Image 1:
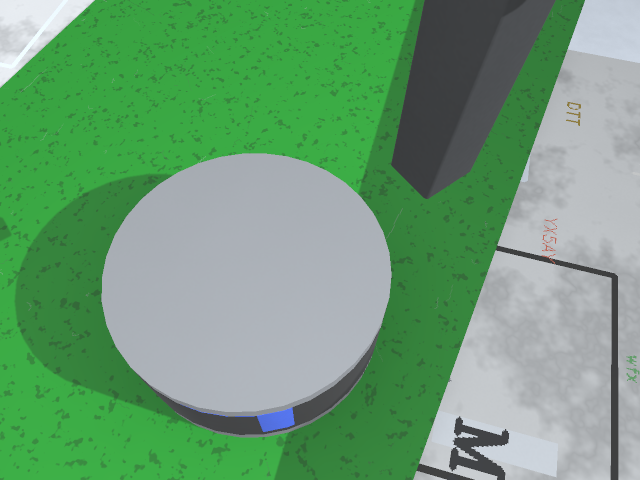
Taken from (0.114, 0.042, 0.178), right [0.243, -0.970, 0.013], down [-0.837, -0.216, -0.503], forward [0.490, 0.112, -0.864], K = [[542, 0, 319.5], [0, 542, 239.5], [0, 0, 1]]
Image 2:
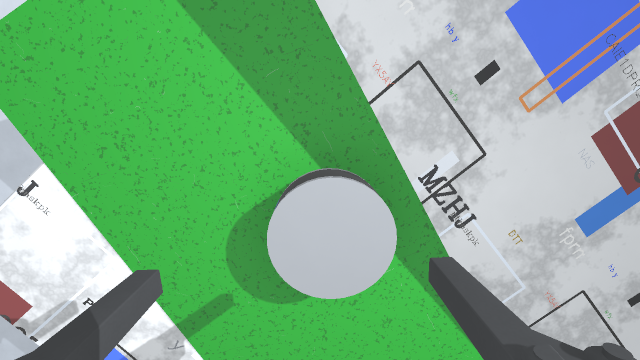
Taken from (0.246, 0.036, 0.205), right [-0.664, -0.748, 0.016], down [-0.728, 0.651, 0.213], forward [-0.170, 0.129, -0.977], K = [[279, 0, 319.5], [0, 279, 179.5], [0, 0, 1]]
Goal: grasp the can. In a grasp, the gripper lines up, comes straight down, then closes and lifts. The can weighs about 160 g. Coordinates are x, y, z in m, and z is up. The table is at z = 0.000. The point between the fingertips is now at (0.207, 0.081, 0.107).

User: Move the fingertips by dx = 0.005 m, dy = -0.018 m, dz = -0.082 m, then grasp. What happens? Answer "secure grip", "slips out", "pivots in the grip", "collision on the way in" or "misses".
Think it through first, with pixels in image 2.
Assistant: Open fingertips: (241, 188) and (397, 182)
Their height above the table: 0.025 m
Way in: clear.
The fingers overlap it by 0.010 m from their tips.
They meet a corner or a slope.
That's too steep for friction to hold.
Answer: slips out
